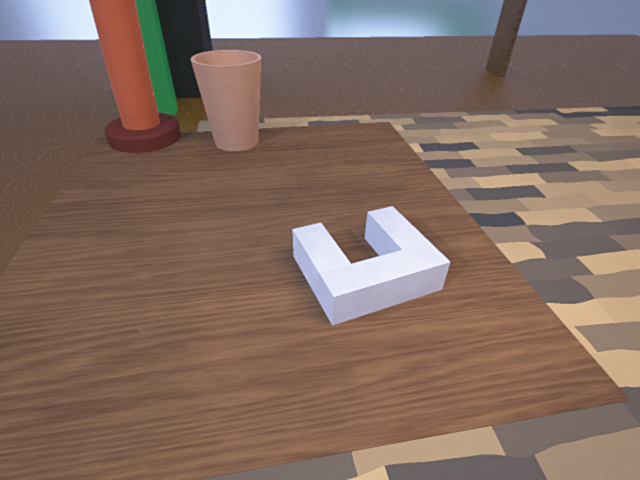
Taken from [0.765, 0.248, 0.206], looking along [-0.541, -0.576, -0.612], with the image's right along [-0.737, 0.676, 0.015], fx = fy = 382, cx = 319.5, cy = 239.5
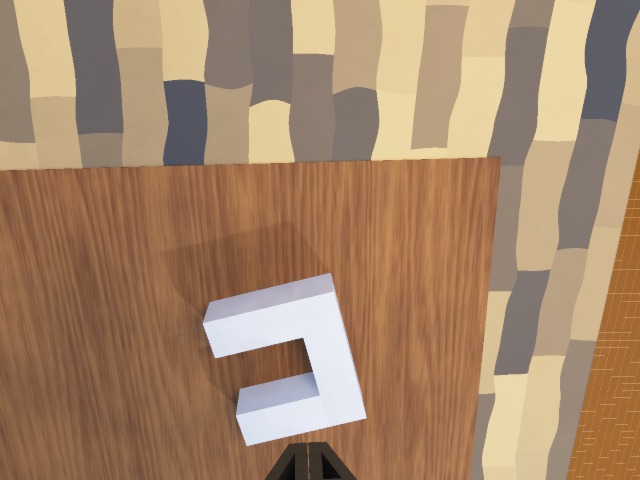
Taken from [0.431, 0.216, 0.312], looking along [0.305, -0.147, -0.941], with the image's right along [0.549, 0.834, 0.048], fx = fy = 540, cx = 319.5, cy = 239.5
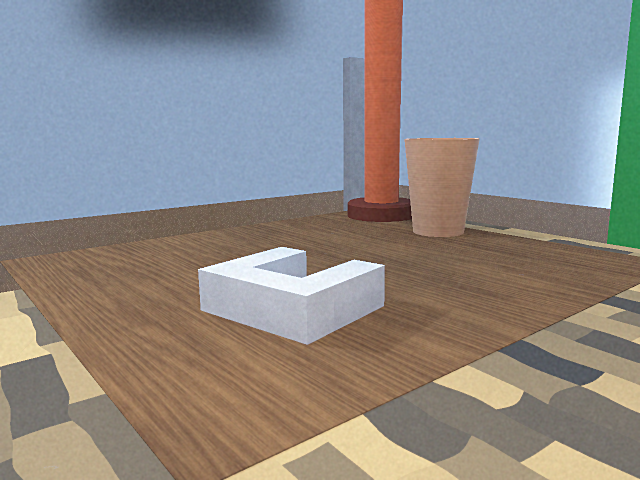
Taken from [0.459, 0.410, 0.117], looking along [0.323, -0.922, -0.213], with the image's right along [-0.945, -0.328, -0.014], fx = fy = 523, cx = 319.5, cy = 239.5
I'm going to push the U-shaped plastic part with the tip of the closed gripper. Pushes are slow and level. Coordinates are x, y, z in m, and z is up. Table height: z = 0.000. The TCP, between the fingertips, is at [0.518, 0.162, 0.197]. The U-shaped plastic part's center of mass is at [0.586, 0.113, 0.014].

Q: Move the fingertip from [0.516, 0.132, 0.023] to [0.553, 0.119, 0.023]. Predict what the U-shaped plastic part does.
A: It slides along with almost no turn.
